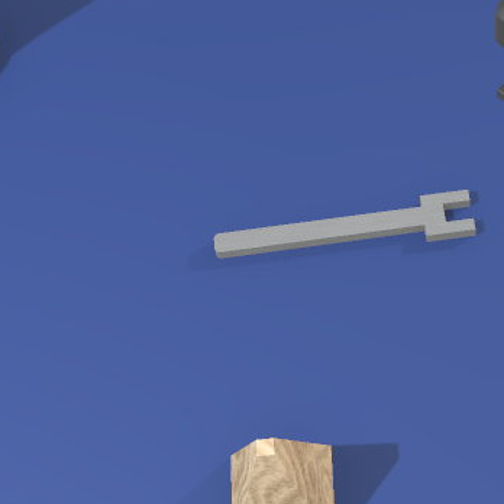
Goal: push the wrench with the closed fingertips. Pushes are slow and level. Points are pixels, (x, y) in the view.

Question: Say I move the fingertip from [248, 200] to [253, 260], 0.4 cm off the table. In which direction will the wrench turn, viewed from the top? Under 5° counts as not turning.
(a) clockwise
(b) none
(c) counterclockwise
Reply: c
